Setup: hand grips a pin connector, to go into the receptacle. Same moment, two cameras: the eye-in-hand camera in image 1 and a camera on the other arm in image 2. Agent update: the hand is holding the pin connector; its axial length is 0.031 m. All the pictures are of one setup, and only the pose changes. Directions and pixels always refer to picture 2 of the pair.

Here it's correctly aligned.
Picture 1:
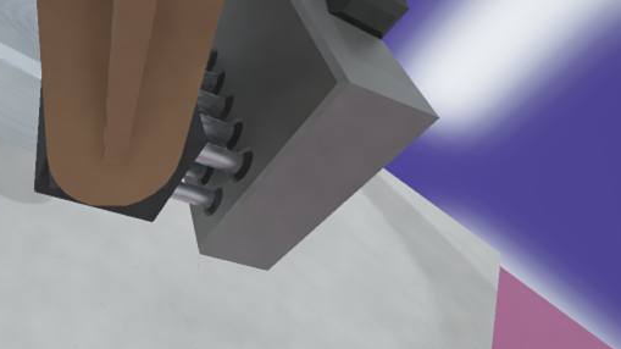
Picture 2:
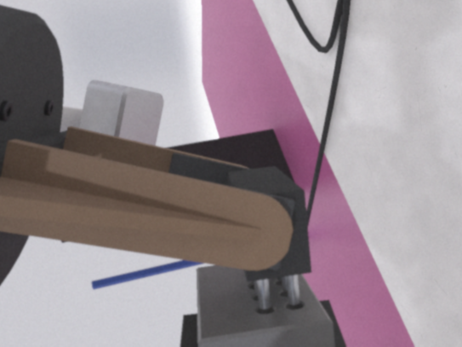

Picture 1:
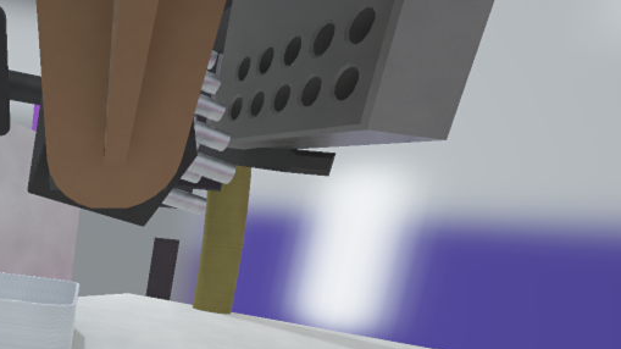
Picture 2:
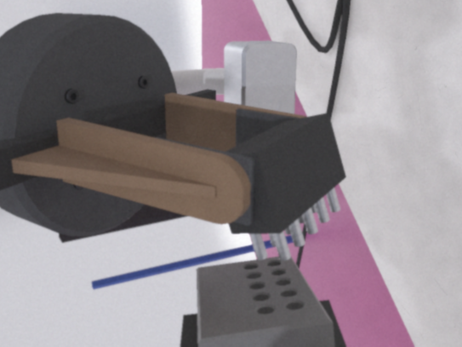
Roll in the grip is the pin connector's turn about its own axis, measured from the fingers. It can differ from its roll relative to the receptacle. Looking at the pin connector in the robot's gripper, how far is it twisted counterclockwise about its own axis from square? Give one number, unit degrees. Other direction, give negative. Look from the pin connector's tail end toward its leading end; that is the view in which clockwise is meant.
-4.7
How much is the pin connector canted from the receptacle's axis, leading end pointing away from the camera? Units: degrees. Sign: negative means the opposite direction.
3.1
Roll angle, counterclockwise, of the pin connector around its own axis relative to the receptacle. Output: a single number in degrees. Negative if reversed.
-44.1
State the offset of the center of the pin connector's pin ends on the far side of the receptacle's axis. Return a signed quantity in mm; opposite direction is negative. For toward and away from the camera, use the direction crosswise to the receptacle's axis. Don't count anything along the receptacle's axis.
2.6

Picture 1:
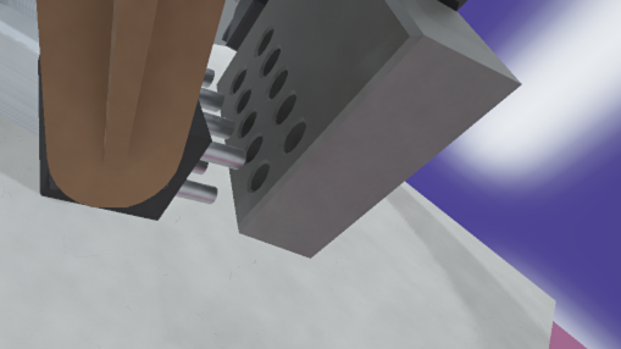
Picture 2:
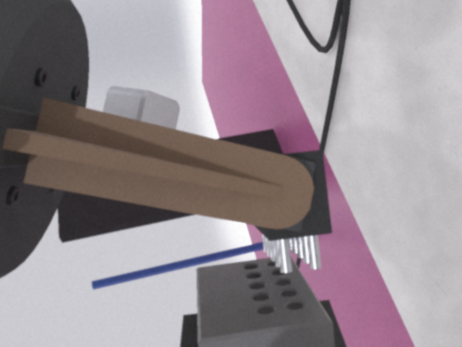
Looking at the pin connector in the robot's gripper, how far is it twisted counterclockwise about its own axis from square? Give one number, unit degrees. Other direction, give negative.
0.0
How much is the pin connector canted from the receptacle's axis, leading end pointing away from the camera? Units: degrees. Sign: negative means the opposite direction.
-9.1
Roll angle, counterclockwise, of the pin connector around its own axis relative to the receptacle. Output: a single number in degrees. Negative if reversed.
0.0
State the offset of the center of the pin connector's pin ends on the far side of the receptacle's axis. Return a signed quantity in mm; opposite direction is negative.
0.8
